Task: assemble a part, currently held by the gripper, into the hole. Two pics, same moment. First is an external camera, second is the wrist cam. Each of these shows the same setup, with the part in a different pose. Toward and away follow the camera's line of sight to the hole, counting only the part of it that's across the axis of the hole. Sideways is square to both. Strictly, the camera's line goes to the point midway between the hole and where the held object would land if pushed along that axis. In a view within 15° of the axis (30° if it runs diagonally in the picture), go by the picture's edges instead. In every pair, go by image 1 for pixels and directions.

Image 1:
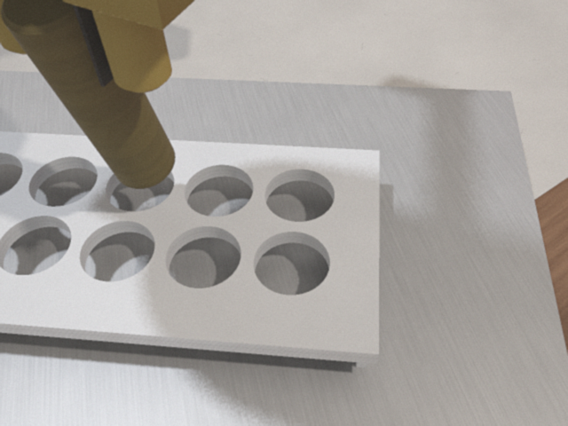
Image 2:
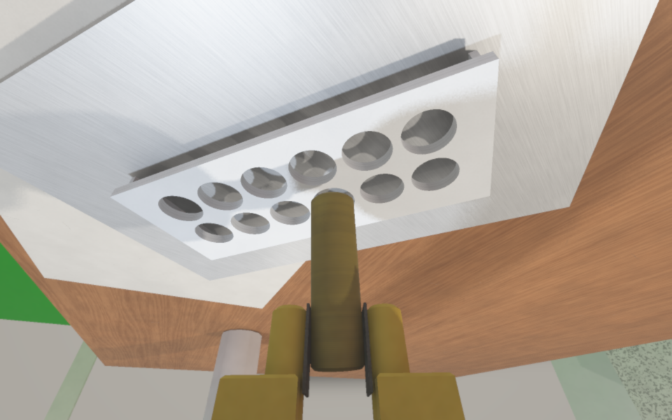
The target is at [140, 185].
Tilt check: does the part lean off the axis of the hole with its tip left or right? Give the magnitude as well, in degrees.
9 deg right
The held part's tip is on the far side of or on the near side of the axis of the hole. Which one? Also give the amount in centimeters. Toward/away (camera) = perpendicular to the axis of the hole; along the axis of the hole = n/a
0.88 cm to the near side
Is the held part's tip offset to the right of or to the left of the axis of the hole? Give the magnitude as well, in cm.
0.38 cm right
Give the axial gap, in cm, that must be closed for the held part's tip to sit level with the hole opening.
1.71 cm

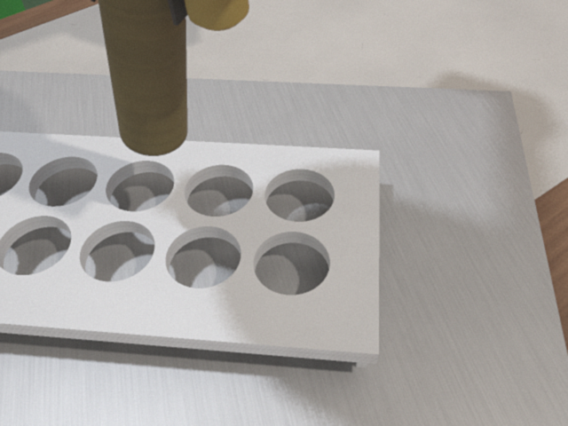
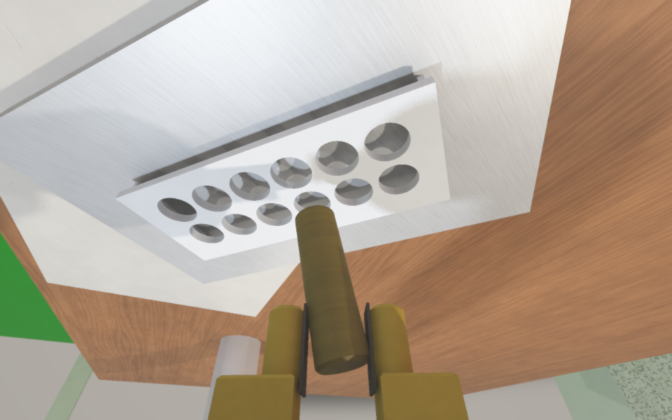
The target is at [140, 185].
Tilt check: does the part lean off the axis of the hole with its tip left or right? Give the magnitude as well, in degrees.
7 deg left
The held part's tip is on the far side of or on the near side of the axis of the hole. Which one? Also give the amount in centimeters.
1.08 cm to the near side
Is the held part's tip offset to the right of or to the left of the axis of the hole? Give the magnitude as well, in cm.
0.87 cm right
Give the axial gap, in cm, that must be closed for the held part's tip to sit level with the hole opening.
3.00 cm

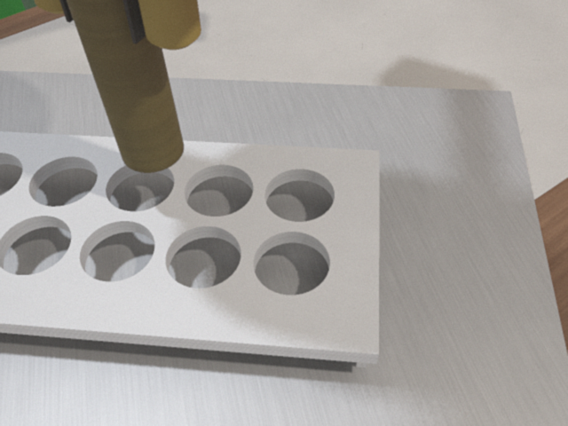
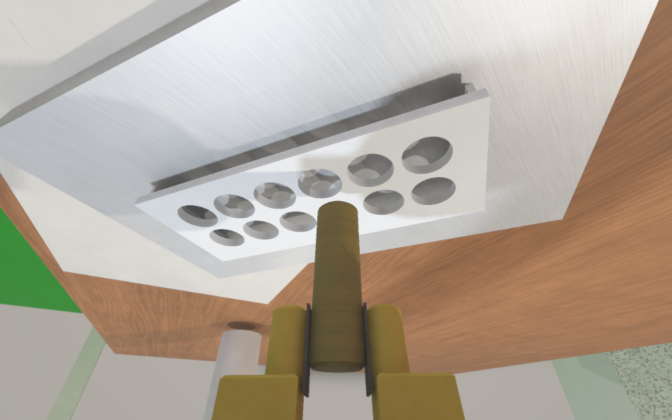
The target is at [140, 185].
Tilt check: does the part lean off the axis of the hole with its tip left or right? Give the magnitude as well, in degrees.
0 deg
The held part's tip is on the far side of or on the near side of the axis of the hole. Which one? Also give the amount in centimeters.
0.60 cm to the near side
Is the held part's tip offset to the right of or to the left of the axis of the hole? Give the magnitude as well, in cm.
0.71 cm right
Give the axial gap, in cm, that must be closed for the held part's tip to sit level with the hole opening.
1.80 cm

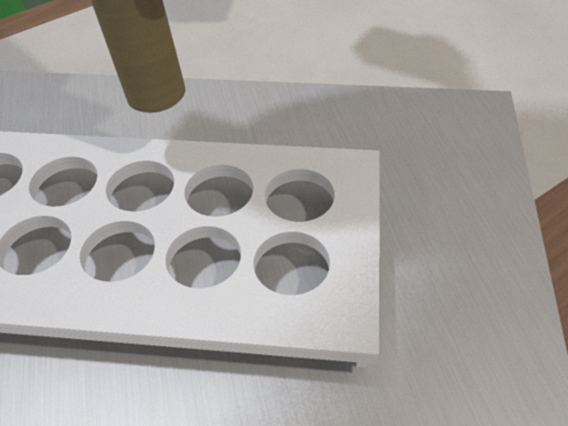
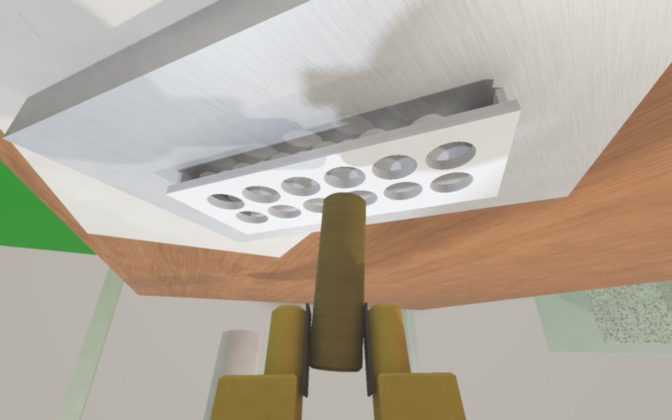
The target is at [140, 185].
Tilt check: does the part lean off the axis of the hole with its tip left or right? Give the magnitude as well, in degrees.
2 deg right
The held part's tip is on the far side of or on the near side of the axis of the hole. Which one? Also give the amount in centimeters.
1.36 cm to the far side
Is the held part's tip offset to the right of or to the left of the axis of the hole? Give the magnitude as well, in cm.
1.32 cm right
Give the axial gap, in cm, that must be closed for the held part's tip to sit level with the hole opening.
2.33 cm
